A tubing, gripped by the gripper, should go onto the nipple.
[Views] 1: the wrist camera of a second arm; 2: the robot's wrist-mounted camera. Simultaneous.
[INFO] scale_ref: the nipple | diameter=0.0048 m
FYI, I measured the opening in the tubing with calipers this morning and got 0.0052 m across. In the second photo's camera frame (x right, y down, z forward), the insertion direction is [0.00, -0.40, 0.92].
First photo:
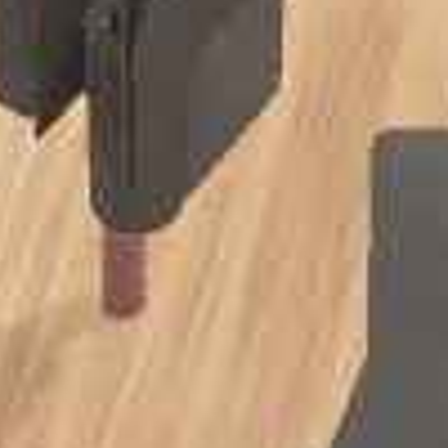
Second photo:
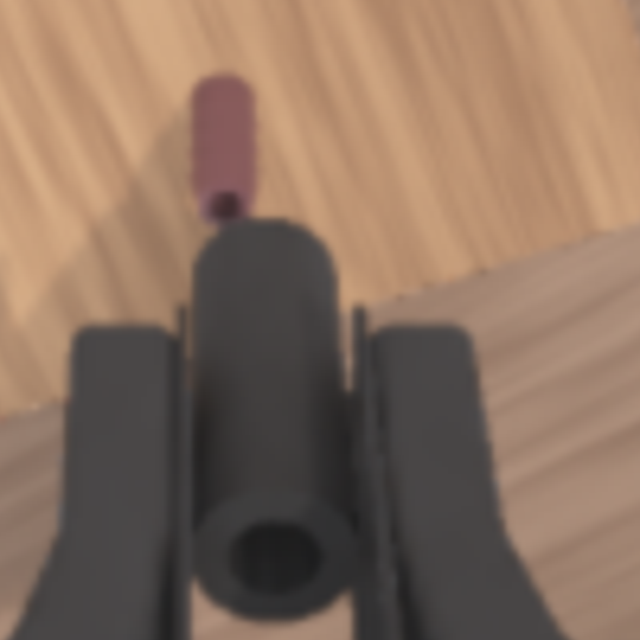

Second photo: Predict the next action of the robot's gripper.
Shift the tubing 2 mm to the left and 1 mm nearer to the camera. Then guide it straight on.
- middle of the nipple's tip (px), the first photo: [123, 221]
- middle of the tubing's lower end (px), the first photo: [137, 198]
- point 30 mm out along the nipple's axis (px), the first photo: [122, 23]
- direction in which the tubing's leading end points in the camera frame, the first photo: [-0.05, 0.78, 0.63]
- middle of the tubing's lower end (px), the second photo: [264, 275]
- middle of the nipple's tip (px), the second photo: [225, 206]
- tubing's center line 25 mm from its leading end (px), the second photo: [274, 542]
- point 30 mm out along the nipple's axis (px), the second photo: [234, 509]
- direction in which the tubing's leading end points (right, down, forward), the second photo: [0.01, -0.40, 0.92]
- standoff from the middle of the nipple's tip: 7 mm
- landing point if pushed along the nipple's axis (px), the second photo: [261, 217]
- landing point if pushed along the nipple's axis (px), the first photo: [137, 238]

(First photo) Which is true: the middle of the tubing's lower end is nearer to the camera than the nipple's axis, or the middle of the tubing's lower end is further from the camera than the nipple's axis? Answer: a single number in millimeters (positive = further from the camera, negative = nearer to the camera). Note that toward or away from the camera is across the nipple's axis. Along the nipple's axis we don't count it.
-2
